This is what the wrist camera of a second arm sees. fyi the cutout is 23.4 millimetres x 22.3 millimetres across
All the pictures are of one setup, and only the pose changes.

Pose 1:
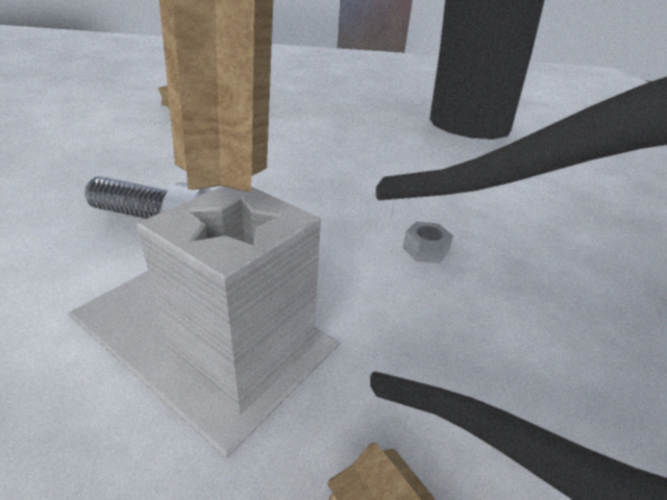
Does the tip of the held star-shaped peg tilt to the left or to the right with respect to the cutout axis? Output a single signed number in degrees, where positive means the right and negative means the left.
-3.8

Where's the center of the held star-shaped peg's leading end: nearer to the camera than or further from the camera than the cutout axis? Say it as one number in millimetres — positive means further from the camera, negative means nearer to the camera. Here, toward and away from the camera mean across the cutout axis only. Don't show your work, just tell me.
2

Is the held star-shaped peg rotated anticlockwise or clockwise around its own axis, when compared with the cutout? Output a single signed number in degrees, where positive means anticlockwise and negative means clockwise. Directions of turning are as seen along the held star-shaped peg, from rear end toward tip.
11.1
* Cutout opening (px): (231, 219)
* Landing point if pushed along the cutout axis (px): (225, 215)

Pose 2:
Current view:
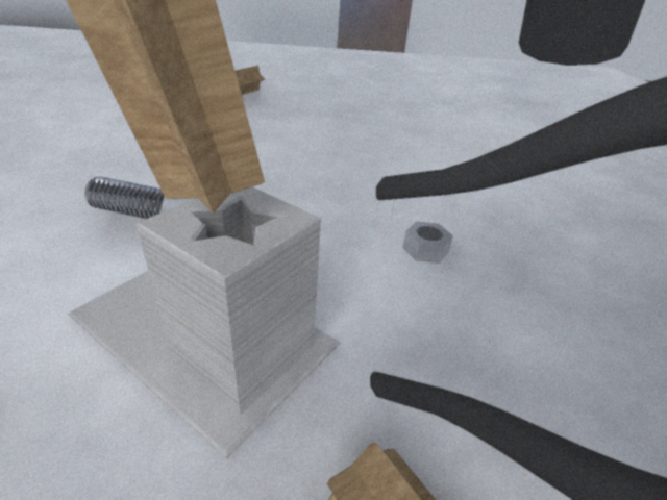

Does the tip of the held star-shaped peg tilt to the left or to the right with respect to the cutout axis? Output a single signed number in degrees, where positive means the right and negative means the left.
11.7

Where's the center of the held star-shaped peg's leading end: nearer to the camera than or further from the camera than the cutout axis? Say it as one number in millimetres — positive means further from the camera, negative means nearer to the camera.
-4

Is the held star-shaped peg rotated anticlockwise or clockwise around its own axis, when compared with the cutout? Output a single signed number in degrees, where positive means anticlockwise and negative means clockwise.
-27.4
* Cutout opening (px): (231, 219)
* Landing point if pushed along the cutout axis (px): (222, 229)

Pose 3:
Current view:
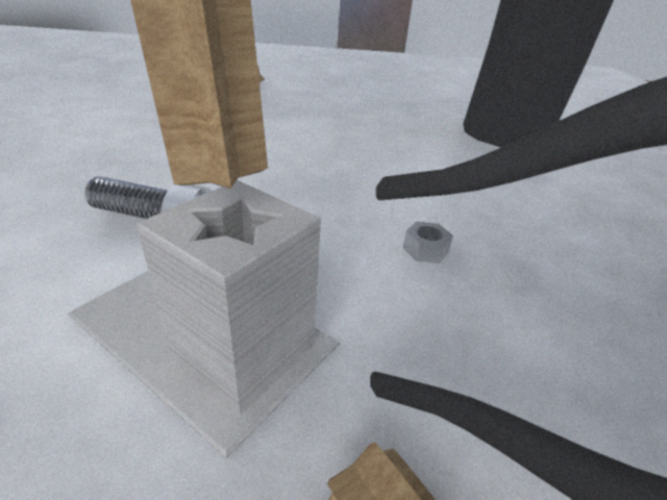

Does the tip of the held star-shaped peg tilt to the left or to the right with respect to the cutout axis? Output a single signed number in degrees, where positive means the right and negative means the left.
3.4

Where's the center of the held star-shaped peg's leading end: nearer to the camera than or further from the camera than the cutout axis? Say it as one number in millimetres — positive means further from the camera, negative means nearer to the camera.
2

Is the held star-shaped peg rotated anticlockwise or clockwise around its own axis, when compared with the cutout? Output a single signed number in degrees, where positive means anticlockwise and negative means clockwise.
-9.8
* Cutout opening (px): (231, 219)
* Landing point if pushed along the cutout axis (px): (224, 216)

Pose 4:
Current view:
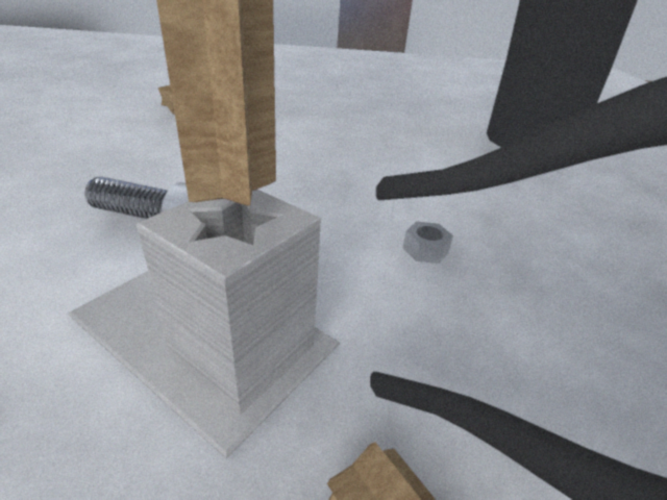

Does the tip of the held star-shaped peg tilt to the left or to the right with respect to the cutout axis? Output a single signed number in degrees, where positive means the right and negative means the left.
0.0

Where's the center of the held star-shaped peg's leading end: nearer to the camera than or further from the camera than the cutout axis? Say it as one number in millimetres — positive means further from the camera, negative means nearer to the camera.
0

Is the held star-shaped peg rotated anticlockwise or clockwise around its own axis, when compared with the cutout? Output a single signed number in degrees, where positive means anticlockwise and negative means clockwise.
0.0
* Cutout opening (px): (231, 219)
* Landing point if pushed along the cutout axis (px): (231, 219)

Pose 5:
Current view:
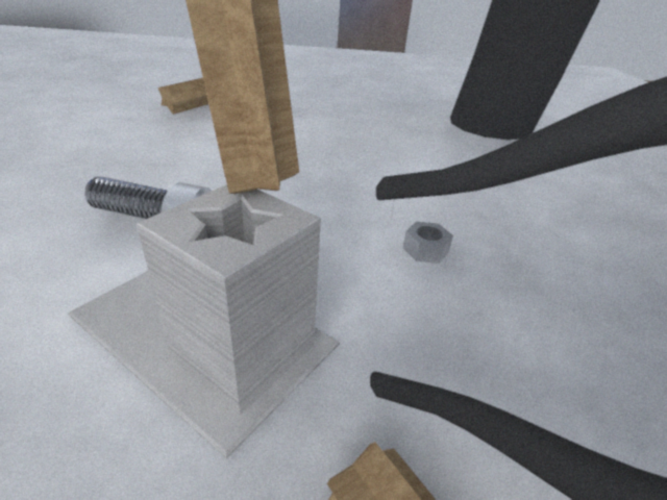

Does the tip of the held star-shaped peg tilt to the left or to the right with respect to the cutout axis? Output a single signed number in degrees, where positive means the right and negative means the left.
7.0

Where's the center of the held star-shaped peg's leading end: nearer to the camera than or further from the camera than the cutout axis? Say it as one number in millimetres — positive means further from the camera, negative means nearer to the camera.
16

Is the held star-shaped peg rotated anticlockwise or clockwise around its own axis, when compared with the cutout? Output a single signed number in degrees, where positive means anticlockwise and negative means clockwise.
0.0
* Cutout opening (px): (231, 219)
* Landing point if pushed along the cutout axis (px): (260, 189)

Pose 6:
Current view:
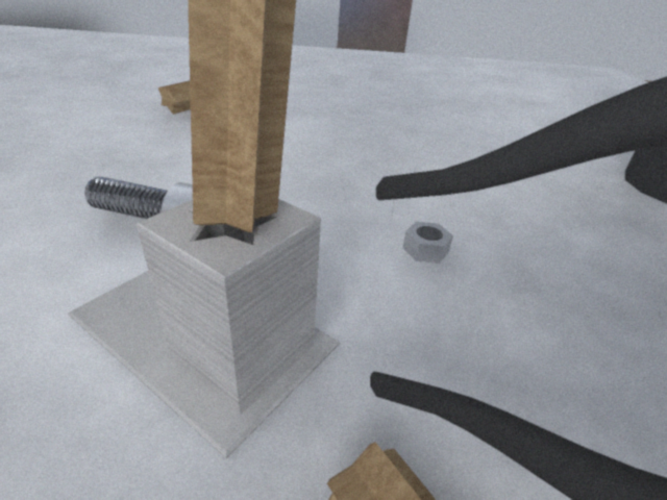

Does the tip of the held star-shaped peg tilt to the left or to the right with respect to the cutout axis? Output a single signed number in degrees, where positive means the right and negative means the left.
-6.0

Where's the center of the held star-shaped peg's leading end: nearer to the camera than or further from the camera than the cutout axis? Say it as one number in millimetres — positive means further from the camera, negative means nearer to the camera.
0

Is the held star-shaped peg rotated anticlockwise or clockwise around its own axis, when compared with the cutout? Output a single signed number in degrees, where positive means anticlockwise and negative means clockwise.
-1.2
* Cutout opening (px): (231, 219)
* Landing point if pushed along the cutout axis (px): (232, 219)

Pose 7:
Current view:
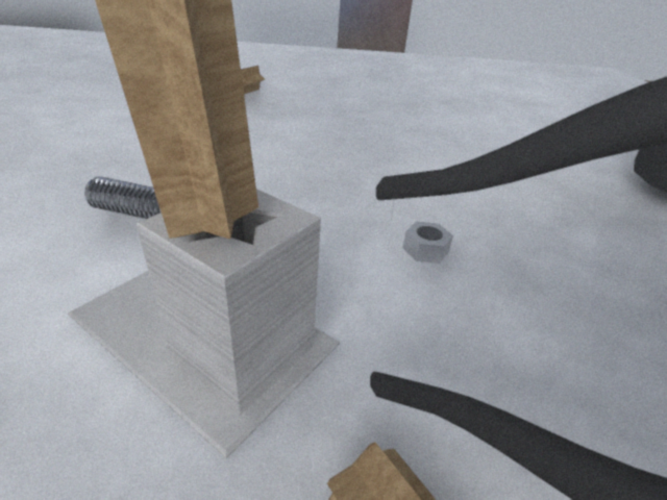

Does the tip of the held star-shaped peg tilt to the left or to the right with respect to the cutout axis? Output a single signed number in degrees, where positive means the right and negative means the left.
4.2

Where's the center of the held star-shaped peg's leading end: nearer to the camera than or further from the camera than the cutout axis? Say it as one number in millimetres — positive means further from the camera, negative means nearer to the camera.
-4

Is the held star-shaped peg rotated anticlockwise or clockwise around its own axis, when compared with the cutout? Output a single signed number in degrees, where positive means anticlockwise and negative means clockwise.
-0.4
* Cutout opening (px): (231, 219)
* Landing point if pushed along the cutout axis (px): (212, 229)
